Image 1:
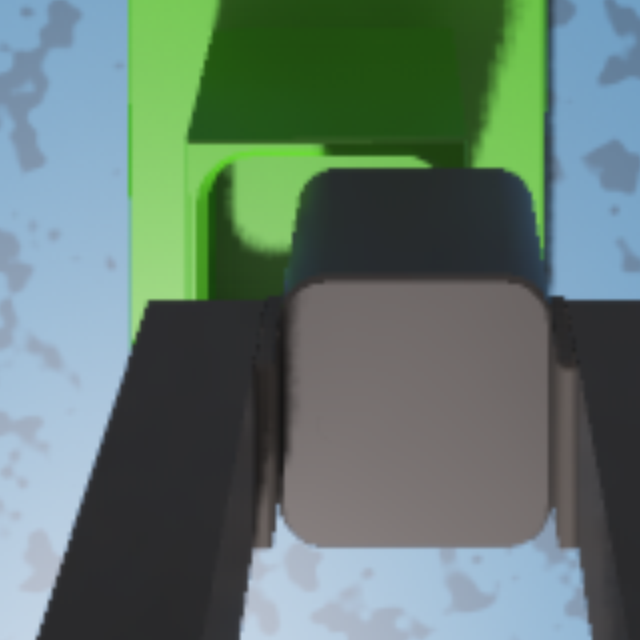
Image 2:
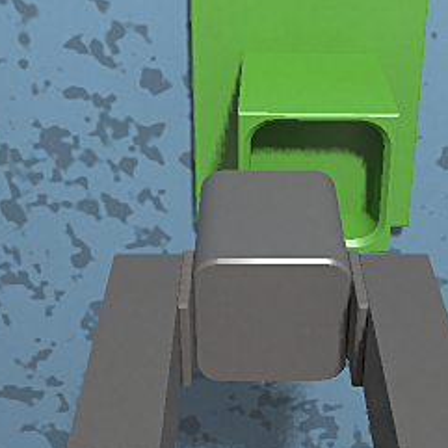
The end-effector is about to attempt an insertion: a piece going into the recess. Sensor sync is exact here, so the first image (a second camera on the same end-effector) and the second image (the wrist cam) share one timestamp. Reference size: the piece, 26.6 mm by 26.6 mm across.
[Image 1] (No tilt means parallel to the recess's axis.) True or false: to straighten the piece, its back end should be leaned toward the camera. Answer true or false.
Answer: false

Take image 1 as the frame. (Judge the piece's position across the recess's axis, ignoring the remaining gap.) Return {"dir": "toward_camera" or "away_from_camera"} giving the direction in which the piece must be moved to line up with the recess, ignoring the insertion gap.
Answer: {"dir": "away_from_camera"}

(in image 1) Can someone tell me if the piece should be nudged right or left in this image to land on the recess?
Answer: It should be nudged left.

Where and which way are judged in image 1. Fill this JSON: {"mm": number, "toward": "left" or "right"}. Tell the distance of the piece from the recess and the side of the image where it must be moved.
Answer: {"mm": 10.2, "toward": "left"}

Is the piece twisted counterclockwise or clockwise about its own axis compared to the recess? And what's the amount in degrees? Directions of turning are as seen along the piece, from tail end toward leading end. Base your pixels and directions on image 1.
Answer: 0°

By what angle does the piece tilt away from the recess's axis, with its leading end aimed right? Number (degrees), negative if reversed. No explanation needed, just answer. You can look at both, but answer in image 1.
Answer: 1
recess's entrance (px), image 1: x=326, y=277
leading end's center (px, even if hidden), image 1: x=415, y=283
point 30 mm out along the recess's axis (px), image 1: x=319, y=425
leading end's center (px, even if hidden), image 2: x=267, y=225
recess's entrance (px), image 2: x=316, y=185
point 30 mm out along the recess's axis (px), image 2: x=325, y=270
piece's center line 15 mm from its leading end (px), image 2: x=269, y=273
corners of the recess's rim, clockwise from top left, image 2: x=249, y=124, x=387, y=126, x=378, y=243, x=249, y=241
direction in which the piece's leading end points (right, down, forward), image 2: [0.00, -0.41, 0.91]
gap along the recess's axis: 9.4 mm
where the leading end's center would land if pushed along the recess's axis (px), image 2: x=267, y=201
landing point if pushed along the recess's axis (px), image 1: x=413, y=243
